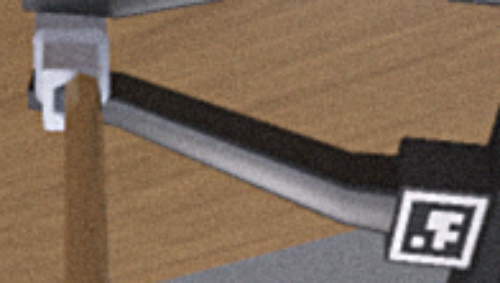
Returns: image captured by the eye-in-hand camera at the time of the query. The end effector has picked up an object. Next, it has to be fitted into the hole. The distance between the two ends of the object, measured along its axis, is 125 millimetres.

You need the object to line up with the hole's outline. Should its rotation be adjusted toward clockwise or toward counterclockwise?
It should be adjusted toward clockwise.

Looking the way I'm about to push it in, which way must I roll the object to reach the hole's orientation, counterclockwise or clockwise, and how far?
Clockwise, 14.2°.

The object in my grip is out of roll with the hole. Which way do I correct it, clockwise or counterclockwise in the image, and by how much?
Clockwise, by 14.2°.

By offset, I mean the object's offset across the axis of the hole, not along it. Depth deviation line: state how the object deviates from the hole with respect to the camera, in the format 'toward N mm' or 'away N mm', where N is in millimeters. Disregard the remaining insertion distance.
toward 3.5 mm

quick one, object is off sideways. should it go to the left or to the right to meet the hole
to the left

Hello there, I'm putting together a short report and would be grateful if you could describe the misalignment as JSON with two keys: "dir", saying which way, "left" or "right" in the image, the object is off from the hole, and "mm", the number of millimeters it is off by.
{"dir": "right", "mm": 1.9}

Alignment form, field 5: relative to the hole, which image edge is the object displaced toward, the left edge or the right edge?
Right edge
